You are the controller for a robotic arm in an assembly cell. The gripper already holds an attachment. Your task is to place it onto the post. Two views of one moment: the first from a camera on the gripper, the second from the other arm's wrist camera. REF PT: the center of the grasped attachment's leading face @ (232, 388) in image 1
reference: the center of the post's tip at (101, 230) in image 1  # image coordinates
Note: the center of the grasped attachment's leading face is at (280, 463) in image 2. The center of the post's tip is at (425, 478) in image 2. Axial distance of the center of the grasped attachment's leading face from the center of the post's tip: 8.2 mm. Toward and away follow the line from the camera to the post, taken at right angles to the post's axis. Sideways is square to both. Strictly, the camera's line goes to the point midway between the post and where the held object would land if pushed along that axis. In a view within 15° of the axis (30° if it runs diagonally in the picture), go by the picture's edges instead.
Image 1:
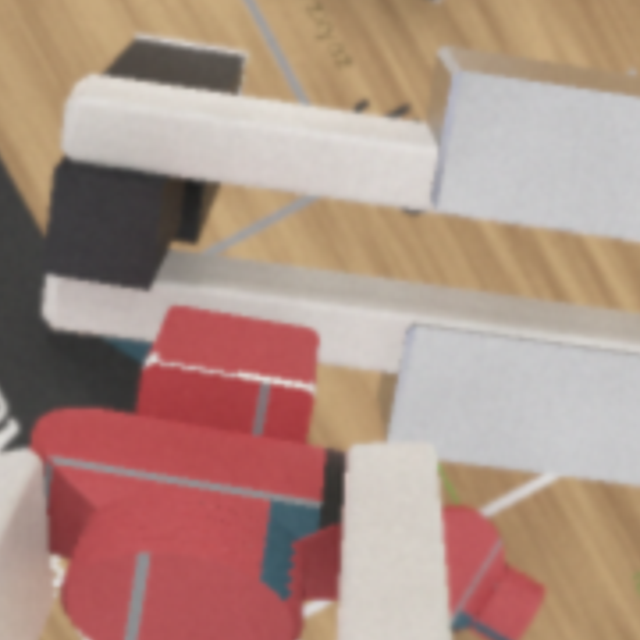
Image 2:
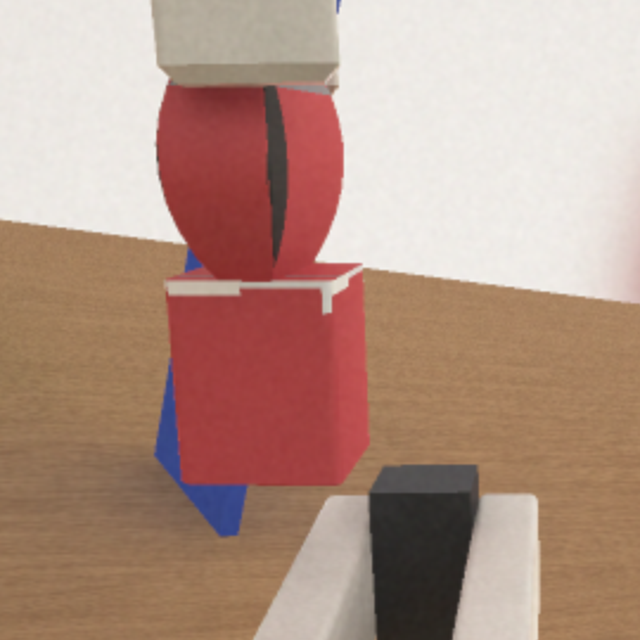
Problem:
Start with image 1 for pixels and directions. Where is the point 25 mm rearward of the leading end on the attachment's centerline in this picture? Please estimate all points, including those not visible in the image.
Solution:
(216, 456)
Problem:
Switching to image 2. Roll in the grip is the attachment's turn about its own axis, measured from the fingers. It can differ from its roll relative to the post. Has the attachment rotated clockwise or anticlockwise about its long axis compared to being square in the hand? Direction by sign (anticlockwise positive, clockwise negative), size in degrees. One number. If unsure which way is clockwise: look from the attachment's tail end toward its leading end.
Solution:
-12.0
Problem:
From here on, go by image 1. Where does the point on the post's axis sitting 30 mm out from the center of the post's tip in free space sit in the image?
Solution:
(61, 295)
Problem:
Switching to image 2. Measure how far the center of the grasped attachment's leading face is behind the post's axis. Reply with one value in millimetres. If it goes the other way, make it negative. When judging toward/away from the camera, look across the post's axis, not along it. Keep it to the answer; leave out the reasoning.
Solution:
-17
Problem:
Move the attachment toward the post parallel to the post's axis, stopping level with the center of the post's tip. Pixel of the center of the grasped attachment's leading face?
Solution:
(285, 523)
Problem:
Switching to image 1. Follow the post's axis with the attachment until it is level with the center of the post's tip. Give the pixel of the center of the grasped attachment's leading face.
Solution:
(237, 367)
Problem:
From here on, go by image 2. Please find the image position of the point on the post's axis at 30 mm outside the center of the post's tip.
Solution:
(415, 274)
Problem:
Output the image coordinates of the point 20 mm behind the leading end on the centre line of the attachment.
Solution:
(271, 309)
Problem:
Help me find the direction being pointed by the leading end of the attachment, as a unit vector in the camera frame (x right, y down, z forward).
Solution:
[0.01, 0.96, 0.27]
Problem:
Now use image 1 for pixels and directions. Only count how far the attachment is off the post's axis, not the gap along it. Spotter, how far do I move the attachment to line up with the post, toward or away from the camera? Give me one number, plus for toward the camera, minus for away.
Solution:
+11 mm
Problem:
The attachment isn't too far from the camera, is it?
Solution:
Yes, it is.
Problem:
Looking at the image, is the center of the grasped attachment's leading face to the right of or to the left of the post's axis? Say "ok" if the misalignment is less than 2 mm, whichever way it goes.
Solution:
right
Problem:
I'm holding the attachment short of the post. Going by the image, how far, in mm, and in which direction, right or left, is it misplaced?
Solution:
24 mm, right
